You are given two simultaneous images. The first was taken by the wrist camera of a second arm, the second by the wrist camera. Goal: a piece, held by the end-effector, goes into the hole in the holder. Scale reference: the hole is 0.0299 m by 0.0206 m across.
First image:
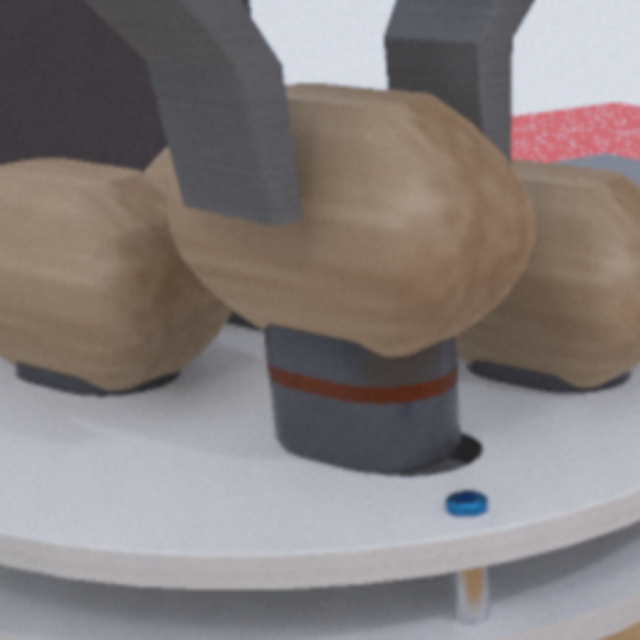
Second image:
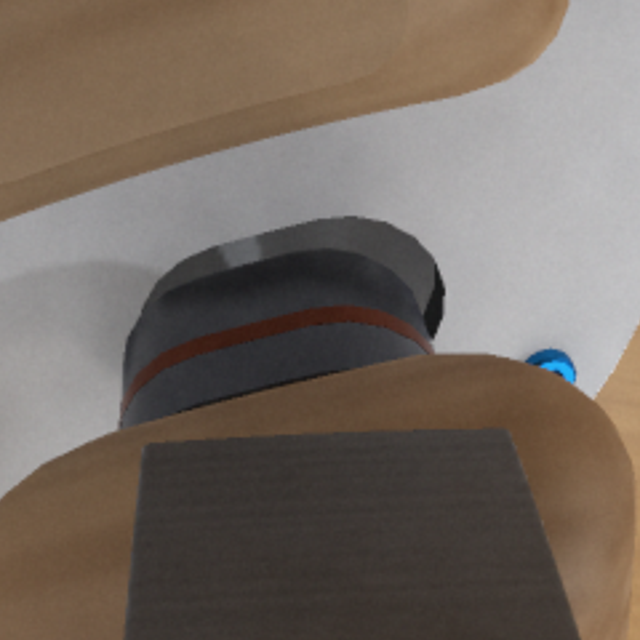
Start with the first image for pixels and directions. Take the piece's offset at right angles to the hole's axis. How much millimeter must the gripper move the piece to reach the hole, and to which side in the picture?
3 mm to the right

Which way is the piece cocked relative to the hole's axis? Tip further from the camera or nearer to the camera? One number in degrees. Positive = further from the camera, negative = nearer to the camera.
0

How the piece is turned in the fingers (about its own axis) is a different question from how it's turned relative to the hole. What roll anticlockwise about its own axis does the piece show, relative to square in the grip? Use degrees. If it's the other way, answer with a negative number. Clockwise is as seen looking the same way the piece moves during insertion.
+13
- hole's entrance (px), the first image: (389, 444)
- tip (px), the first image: (367, 444)
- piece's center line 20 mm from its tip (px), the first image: (357, 311)
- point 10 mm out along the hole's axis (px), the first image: (384, 380)
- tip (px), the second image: (272, 342)
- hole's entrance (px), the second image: (292, 320)
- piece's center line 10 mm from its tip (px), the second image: (280, 406)
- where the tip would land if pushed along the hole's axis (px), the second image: (272, 341)
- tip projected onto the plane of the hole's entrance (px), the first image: (367, 445)

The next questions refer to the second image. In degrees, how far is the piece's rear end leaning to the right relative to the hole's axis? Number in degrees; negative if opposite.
0
